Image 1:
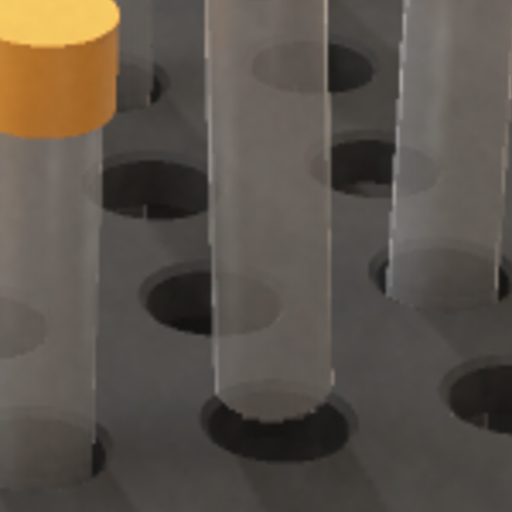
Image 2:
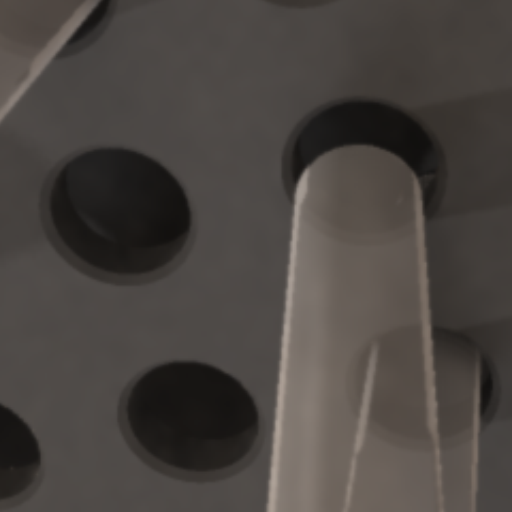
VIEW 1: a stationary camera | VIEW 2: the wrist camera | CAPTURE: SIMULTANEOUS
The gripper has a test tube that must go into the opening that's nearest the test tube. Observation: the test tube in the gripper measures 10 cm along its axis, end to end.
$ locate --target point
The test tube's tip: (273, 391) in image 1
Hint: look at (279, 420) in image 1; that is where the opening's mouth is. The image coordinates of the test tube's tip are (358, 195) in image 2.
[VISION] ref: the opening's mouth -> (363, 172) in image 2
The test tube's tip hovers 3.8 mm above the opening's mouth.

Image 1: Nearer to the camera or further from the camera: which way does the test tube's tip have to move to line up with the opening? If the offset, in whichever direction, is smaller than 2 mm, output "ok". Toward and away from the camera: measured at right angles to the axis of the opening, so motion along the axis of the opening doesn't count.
ok
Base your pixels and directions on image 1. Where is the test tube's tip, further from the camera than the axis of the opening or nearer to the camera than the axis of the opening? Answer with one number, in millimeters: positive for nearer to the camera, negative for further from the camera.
-0.1
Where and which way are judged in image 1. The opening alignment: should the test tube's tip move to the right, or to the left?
Right
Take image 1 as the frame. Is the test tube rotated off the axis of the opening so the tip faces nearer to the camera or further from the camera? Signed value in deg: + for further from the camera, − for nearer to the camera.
6
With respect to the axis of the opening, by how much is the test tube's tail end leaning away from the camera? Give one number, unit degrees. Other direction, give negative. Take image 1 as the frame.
-6
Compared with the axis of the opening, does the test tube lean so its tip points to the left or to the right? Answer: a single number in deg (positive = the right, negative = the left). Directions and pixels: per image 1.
3
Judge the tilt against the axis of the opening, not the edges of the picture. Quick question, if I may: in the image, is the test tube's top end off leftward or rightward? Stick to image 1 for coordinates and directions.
It is off 3° leftward.
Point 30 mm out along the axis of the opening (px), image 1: (290, 192)
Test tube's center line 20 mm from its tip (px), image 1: (270, 248)
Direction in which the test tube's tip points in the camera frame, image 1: [0.01, 0.87, 0.50]
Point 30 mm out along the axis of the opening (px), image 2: (331, 321)
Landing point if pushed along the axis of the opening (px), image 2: (362, 179)
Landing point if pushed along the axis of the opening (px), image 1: (272, 419)
